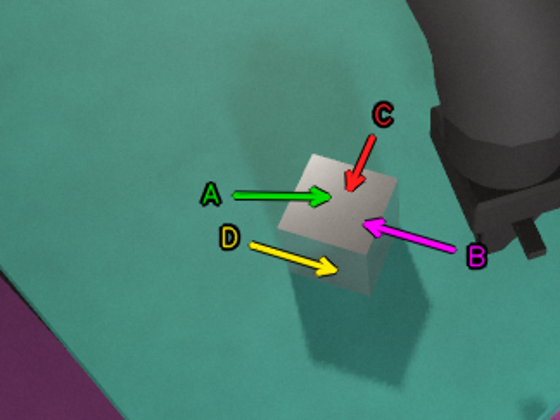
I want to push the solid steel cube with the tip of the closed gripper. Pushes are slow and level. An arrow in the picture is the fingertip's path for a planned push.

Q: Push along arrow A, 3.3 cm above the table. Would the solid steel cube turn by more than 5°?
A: Yes
